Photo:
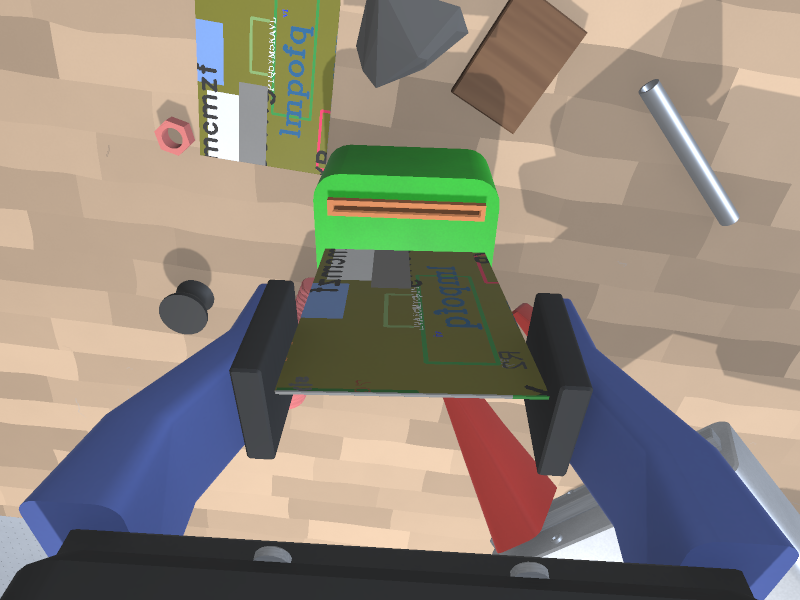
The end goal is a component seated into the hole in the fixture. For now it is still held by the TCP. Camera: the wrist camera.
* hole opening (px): (406, 210)
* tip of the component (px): (405, 251)
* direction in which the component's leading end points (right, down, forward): [-0.01, -0.41, 0.91]
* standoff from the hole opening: 26.0 mm
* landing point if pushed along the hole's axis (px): (406, 220)
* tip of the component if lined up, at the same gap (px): (404, 241)
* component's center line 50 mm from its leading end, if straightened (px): (400, 338)
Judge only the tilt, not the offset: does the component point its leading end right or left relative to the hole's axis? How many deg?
left, 2°
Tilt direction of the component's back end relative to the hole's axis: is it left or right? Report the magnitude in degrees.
right, 2°
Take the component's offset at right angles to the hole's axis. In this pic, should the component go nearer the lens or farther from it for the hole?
Nearer
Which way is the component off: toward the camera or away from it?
Away from the camera, 3.8 mm.
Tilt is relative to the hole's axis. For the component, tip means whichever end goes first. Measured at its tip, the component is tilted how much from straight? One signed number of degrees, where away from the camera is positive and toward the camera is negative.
+8°
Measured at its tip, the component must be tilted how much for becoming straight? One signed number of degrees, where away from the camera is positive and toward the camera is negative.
-8°
